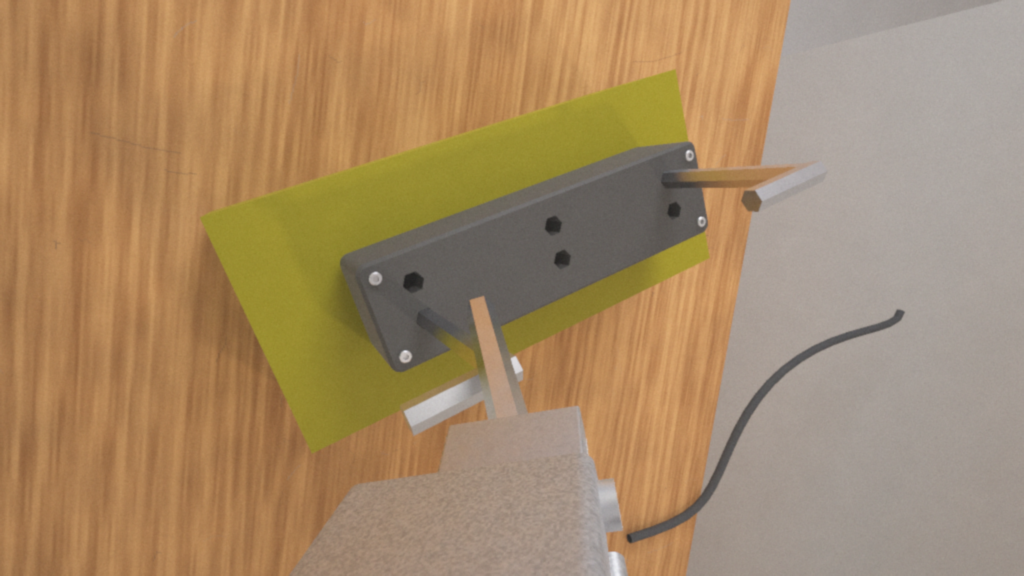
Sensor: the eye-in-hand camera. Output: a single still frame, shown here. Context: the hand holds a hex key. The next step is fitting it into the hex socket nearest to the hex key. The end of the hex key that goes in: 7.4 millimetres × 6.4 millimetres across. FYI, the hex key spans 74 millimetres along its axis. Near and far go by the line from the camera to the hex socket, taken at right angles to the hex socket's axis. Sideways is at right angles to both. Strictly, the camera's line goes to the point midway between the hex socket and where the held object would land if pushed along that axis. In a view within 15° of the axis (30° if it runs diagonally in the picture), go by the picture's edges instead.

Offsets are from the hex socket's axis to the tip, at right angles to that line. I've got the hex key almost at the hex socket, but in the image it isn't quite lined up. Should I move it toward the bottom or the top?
bottom
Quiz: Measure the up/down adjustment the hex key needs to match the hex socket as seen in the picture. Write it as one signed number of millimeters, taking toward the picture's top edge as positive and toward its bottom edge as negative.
-2 mm
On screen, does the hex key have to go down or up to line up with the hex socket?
Down
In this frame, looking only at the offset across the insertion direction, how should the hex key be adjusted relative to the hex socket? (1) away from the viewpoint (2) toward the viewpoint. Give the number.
2
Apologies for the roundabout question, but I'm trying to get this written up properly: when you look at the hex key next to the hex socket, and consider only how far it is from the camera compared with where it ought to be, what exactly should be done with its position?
Move it closer to the camera
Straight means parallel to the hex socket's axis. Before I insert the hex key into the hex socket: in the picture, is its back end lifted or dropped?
Dropped
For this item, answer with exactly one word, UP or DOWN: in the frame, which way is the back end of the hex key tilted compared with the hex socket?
DOWN
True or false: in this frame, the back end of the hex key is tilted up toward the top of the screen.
False
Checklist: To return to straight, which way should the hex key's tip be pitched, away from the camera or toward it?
The tip should be pitched 4.8° toward the camera.
